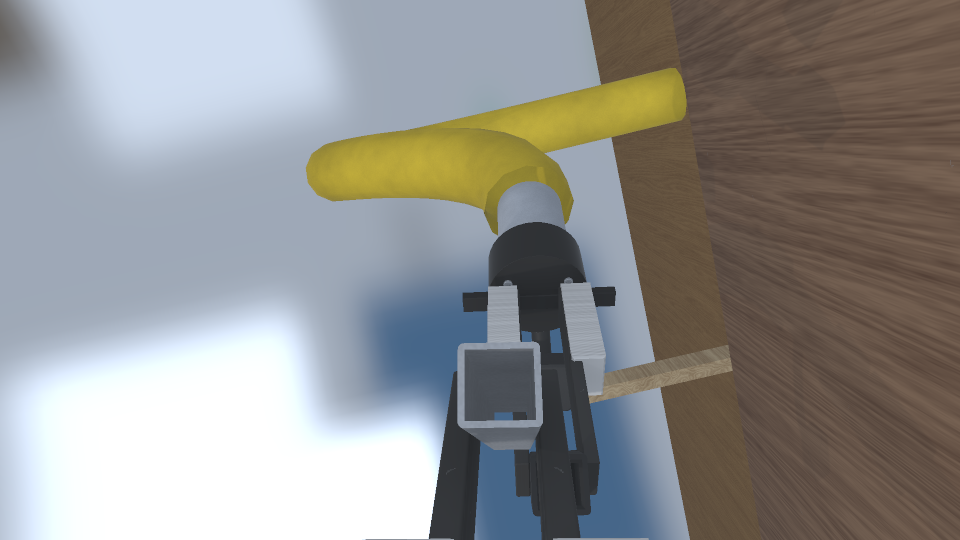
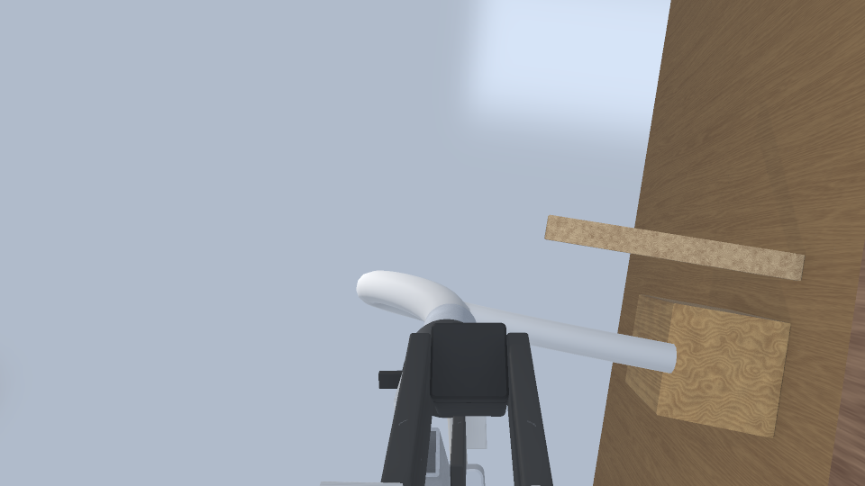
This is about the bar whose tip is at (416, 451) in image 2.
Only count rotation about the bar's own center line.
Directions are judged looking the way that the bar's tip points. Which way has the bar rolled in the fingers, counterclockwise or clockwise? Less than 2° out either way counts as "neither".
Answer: neither

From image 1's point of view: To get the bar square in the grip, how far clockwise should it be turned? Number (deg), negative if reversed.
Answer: 0

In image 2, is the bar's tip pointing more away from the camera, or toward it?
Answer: toward
